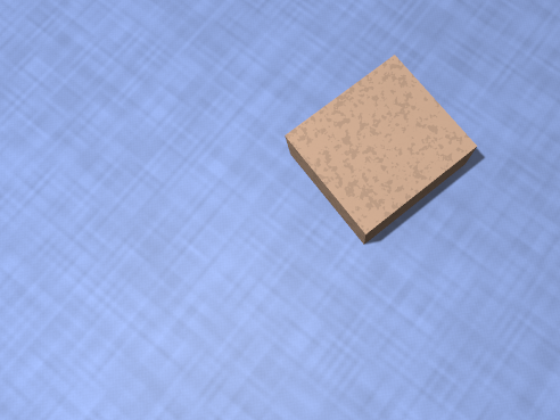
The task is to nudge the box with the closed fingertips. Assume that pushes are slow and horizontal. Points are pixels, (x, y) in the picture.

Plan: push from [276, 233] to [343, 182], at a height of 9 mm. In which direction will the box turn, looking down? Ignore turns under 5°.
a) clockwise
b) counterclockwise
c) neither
c
